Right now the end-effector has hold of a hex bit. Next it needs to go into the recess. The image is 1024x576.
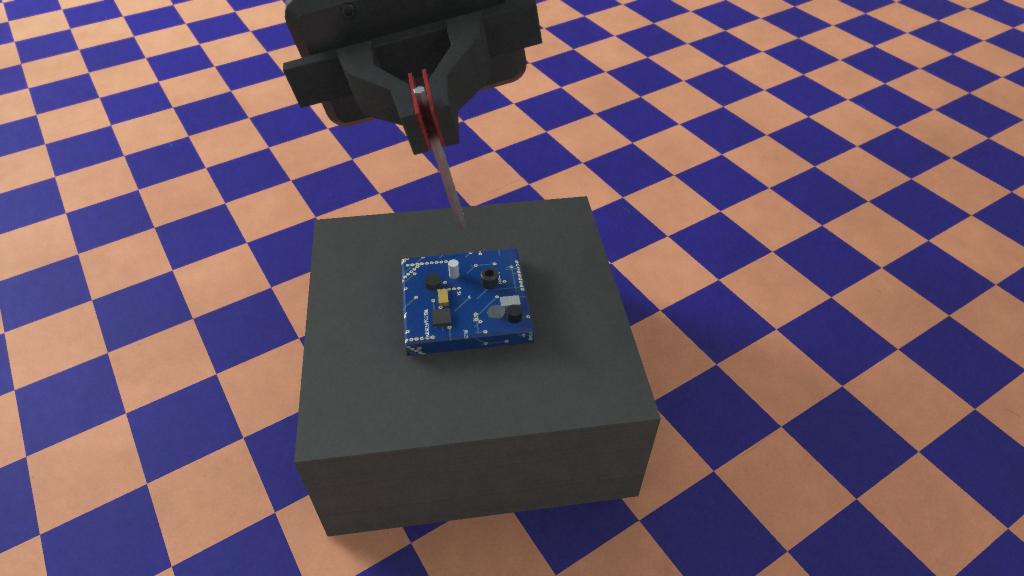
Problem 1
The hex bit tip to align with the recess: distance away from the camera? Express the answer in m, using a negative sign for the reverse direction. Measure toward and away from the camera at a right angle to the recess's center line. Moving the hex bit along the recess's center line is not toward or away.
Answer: 0.0024

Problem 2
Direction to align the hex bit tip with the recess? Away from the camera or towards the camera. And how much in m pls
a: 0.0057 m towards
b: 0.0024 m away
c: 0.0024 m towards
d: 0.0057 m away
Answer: b

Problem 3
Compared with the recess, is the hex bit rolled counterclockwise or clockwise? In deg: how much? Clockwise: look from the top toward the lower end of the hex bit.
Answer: Unclear from this view: somewhere between 2° clockwise and 32° counterclockwise. A closer look or another angle would help.
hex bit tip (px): (462, 226)
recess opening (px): (489, 273)
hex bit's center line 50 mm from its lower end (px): (423, 104)
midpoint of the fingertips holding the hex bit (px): (431, 130)
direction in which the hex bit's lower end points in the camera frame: [0.18, 0.66, 0.73]
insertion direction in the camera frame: [0.00, 0.69, 0.73]
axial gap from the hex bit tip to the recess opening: 0.0265 m
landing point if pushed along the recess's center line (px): (465, 279)
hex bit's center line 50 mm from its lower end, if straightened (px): (453, 99)
